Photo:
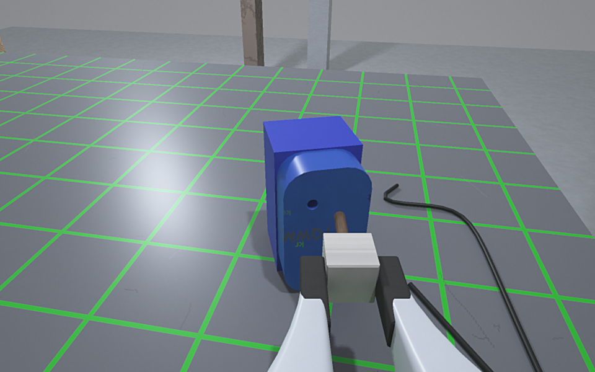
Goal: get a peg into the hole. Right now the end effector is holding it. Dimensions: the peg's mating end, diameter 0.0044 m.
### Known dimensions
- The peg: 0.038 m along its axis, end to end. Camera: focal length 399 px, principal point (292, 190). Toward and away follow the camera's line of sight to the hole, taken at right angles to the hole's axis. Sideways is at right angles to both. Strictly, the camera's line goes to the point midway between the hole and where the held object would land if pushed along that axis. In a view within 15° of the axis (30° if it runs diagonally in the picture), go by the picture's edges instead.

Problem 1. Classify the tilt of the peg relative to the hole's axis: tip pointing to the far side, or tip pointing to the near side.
Far side

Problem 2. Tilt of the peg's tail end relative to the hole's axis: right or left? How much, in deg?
Left, 10 degrees

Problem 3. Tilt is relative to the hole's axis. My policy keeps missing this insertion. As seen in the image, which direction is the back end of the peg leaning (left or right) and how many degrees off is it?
Left, 10 degrees

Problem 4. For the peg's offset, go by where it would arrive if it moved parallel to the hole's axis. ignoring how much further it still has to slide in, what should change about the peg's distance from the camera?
make it farther

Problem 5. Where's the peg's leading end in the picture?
(339, 216)

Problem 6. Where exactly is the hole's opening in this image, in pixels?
(312, 204)

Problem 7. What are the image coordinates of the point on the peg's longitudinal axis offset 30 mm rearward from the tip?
(348, 268)

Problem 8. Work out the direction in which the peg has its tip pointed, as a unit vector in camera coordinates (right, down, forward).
[0.00, -0.52, 0.85]

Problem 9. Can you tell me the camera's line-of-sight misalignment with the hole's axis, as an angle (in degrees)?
37 degrees

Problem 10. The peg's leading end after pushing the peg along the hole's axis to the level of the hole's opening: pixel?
(328, 194)

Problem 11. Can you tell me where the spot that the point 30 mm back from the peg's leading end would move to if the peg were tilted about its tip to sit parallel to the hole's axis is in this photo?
(365, 268)

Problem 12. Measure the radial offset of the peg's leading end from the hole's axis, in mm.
8 mm
